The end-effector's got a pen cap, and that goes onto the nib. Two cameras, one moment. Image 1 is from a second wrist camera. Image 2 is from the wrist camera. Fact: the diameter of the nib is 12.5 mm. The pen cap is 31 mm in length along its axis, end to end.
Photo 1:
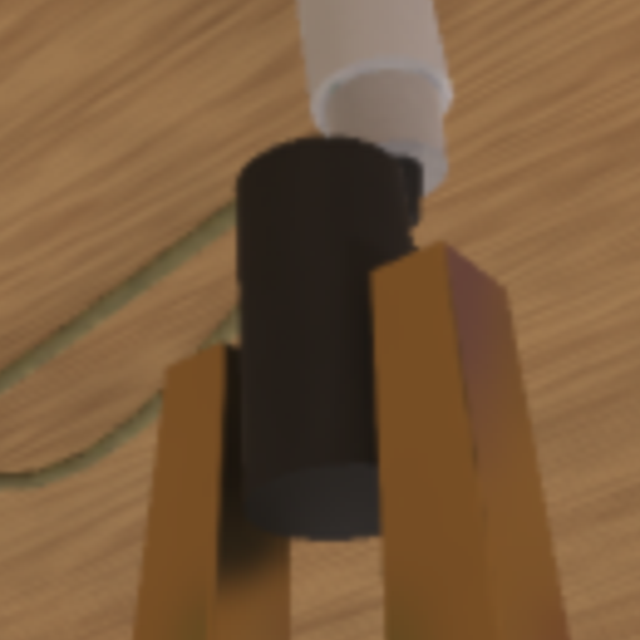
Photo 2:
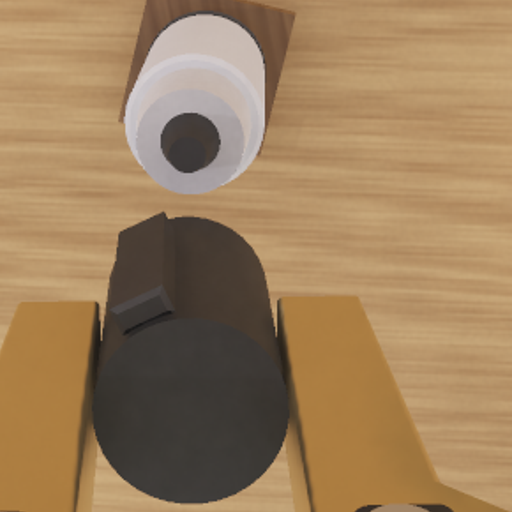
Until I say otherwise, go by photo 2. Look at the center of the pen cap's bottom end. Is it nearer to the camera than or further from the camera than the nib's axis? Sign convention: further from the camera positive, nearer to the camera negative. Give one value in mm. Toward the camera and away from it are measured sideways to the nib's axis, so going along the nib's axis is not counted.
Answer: 13.4

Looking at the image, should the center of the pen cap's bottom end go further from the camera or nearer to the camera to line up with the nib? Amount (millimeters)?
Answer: Nearer, 13.4 mm

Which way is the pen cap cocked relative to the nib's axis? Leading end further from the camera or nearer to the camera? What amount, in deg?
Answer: Further, 1°

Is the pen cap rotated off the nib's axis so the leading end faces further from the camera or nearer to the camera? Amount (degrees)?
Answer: Further, 1°

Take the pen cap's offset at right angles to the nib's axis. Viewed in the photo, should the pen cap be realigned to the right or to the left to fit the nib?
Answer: Left

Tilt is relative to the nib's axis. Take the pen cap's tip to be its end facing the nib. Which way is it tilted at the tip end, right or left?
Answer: left

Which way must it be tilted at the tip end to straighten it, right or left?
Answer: right

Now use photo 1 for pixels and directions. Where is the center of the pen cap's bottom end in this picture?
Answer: (319,183)

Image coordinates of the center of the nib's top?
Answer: (402,221)

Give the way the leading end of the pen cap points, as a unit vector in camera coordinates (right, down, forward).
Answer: [-0.05, -0.77, 0.64]

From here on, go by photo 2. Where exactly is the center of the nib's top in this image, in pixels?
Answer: (187,155)

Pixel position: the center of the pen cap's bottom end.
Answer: (187,292)

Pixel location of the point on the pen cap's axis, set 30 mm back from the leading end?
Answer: (190,408)

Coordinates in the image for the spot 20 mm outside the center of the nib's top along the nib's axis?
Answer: (176,207)

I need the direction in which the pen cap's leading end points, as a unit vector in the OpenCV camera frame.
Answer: [0.01, -0.19, 0.98]

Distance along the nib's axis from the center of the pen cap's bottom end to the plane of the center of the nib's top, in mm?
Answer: 2.2 mm

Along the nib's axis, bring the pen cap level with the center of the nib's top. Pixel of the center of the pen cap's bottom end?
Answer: (188,285)

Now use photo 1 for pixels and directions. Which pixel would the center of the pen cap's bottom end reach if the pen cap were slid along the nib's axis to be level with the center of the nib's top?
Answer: (317,164)

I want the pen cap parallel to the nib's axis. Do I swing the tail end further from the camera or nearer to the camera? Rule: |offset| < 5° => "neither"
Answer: neither
